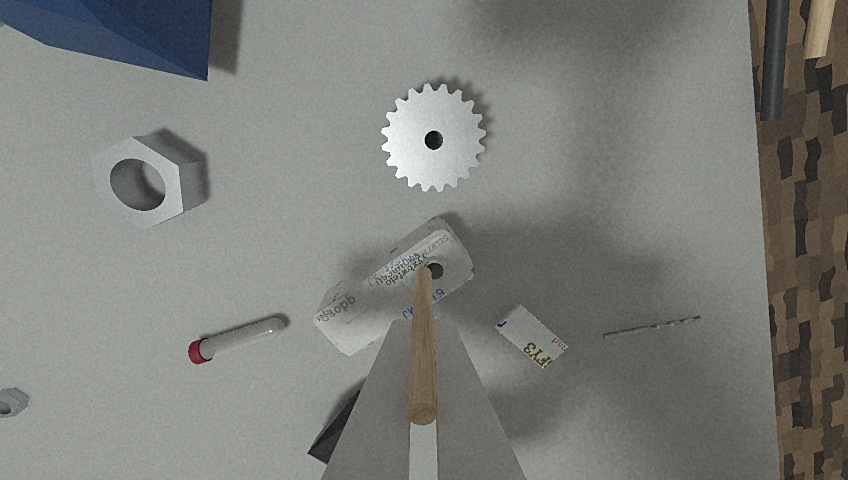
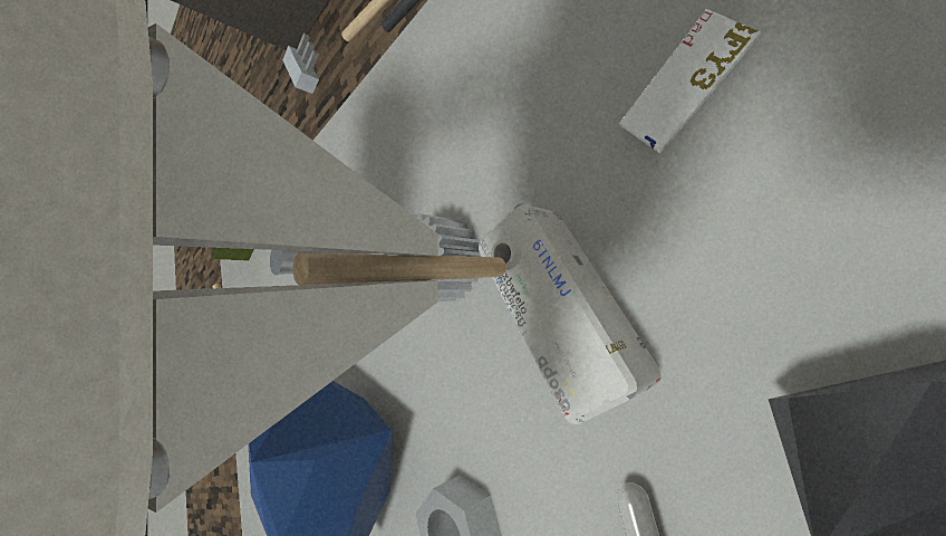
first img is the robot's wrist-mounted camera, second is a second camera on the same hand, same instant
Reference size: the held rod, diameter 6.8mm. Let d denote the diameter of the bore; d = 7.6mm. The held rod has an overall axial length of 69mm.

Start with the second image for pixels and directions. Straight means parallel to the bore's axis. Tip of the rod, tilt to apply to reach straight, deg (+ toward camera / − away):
2.5°
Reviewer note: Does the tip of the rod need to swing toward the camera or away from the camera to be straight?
The tip needs to swing 2.5° toward the camera.
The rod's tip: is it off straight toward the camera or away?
Away, by 2.5°.
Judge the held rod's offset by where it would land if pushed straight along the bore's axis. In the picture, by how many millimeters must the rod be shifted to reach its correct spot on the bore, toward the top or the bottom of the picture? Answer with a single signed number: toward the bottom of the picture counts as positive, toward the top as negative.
-5 mm
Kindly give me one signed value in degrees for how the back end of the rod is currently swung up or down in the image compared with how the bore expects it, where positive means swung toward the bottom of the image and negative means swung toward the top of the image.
+2.4°
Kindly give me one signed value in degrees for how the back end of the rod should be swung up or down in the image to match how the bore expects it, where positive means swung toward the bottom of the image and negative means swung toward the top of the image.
-2.4°
